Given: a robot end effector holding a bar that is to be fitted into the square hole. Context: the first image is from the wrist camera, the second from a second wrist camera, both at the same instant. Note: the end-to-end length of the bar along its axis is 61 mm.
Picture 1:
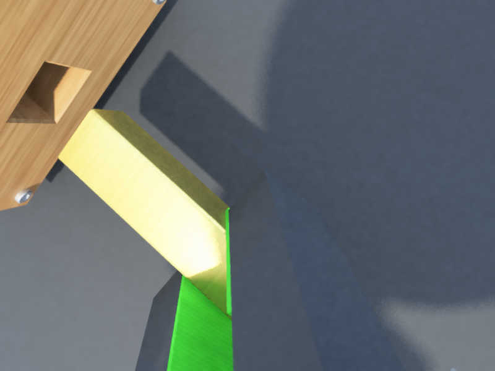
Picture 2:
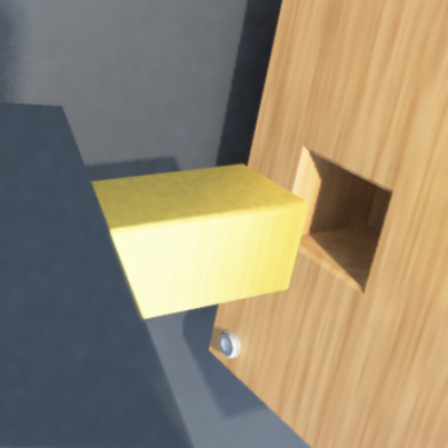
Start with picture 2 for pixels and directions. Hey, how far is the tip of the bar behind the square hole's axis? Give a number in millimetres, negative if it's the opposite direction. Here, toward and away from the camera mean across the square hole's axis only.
0.2

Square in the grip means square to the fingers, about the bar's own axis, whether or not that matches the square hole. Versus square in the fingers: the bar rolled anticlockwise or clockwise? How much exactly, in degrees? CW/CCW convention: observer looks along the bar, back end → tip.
0 deg

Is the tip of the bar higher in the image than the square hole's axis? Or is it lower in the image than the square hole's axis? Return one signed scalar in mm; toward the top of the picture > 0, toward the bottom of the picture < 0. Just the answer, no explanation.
0.6

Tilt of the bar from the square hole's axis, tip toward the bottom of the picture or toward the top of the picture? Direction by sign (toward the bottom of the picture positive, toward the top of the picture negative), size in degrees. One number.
0
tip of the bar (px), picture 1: (92, 133)
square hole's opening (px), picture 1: (51, 95)
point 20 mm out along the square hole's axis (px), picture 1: (108, 147)
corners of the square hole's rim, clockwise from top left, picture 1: (45, 63), (88, 72), (56, 121), (9, 120)
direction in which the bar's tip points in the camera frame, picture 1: [-0.74, -0.66, 0.10]
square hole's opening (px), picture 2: (332, 217)
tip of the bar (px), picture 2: (262, 224)
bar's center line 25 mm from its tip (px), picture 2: (125, 246)
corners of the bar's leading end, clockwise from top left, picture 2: (239, 161), (309, 202), (287, 292), (222, 244)
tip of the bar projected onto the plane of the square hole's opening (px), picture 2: (330, 214)
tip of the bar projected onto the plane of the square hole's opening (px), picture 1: (52, 96)
